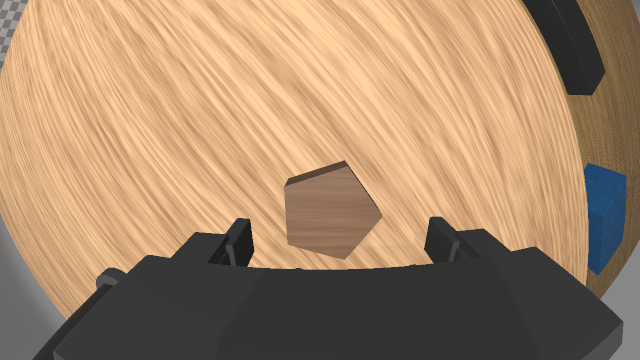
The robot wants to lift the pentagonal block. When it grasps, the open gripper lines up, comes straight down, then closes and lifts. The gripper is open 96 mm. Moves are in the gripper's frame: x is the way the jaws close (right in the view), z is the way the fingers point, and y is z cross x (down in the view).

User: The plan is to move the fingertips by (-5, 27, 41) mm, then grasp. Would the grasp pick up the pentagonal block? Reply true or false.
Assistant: true

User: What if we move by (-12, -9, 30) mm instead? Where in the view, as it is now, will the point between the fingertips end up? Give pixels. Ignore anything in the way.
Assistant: (320, 200)

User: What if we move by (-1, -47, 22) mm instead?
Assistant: (338, 142)

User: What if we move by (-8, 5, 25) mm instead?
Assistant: (325, 225)

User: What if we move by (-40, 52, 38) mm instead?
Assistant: (283, 271)
